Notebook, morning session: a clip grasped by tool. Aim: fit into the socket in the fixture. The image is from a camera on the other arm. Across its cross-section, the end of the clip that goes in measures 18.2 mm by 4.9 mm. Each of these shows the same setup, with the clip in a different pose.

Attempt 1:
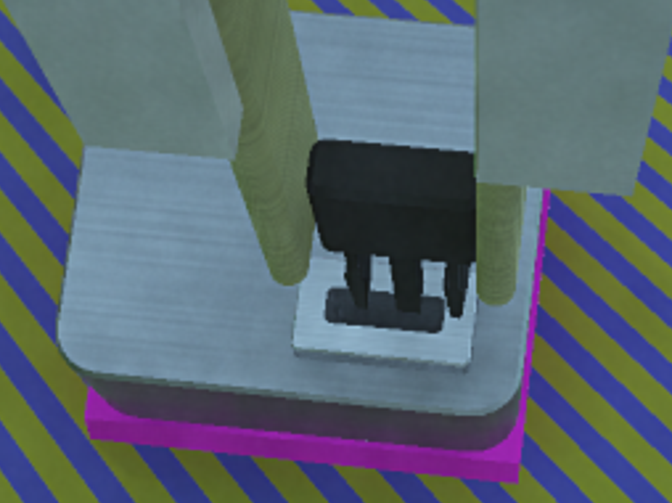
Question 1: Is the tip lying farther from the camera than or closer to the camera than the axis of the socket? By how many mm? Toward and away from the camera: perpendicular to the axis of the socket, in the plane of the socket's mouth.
3 mm closer

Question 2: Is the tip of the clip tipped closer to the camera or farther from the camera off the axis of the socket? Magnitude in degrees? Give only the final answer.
3 degrees closer

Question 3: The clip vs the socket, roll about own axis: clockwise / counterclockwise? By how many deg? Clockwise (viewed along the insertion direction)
0 degrees

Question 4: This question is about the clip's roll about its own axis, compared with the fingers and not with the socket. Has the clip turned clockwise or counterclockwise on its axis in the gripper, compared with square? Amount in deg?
0 degrees

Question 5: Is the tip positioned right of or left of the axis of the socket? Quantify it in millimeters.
4 mm right

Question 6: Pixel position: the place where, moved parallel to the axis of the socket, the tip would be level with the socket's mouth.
(414, 320)

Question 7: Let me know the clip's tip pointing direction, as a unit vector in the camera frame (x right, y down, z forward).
[0.04, 0.18, 0.98]

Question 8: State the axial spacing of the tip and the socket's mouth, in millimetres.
10

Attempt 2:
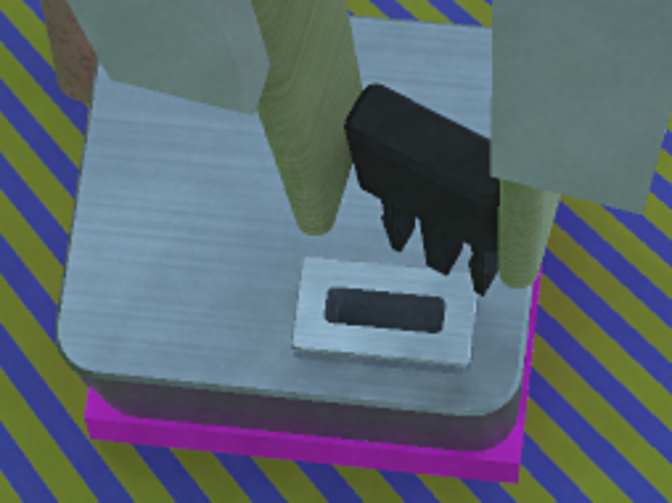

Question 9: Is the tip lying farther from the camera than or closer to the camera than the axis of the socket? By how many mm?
3 mm farther

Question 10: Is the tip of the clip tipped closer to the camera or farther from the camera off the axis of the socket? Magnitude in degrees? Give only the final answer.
1 degree farther

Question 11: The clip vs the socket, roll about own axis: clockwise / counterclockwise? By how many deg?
23 degrees clockwise

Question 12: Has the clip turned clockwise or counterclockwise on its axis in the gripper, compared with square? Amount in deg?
13 degrees clockwise

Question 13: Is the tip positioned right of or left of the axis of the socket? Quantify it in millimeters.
11 mm right

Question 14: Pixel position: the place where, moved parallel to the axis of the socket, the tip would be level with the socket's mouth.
(447, 284)

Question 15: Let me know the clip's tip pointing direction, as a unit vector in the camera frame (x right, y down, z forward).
[0.06, 0.12, 0.99]

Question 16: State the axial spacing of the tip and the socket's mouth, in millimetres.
12

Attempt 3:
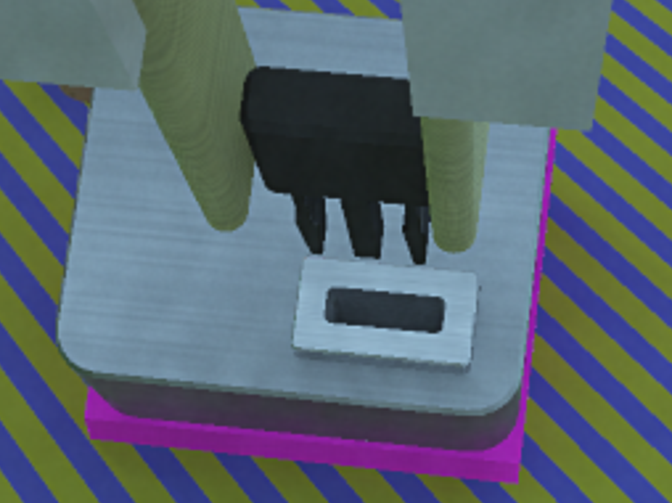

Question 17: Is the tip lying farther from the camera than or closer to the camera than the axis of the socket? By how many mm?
0 mm

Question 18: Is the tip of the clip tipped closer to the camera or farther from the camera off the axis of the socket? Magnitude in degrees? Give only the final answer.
0 degrees

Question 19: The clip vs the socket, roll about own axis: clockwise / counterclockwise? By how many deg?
0 degrees

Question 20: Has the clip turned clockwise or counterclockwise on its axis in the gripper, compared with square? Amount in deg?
0 degrees

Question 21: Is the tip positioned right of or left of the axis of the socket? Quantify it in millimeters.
0 mm

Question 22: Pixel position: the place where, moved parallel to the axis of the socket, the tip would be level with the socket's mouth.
(384, 310)

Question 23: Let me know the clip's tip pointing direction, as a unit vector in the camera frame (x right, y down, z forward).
[0.05, 0.13, 0.99]

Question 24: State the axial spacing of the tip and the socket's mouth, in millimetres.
29

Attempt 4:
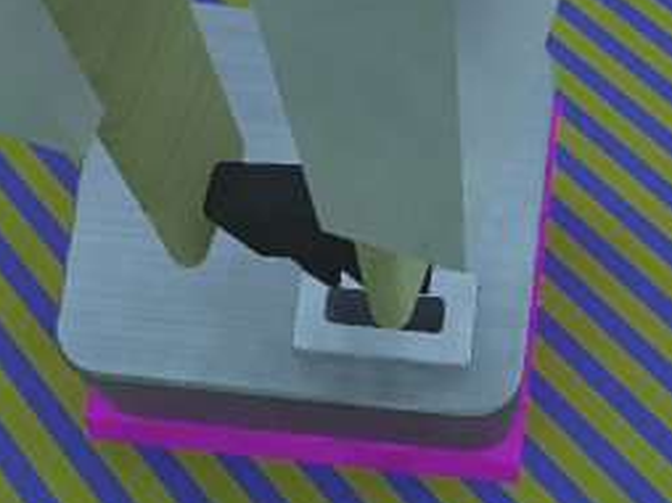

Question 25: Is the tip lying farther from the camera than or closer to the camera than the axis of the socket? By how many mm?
2 mm farther

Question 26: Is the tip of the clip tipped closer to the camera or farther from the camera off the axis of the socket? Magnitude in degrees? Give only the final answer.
2 degrees farther

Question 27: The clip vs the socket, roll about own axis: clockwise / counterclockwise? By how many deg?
2 degrees clockwise

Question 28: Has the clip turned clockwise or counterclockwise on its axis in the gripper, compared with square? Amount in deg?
11 degrees counterclockwise

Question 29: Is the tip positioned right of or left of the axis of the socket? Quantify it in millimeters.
1 mm right

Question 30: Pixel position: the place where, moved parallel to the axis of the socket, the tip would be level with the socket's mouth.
(385, 296)

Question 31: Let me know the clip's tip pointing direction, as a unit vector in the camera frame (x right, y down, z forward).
[0.27, 0.04, 0.96]

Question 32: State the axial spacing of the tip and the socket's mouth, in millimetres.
10

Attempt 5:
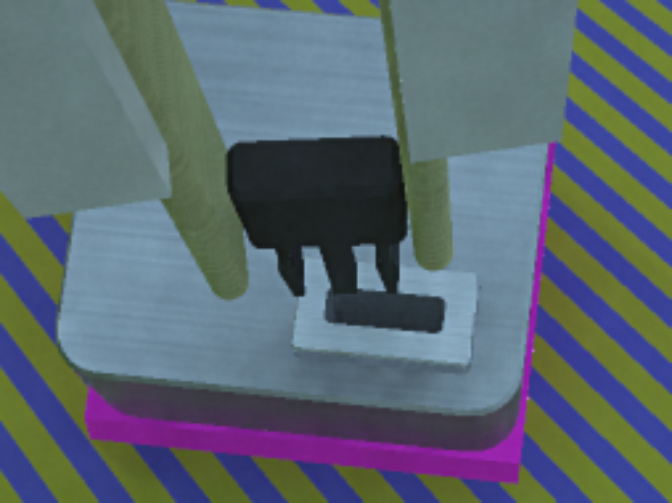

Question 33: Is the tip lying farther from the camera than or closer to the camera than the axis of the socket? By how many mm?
3 mm farther

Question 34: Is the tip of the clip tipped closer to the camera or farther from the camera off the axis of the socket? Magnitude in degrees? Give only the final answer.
0 degrees

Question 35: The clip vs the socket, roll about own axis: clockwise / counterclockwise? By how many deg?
8 degrees counterclockwise

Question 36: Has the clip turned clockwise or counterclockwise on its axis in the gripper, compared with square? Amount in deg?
6 degrees clockwise

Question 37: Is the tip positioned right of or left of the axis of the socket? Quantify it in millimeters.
5 mm left

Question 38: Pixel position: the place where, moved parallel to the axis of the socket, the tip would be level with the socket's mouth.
(350, 298)

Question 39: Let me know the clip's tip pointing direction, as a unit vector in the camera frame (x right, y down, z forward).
[0.05, 0.13, 0.99]

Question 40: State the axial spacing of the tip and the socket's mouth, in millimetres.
9
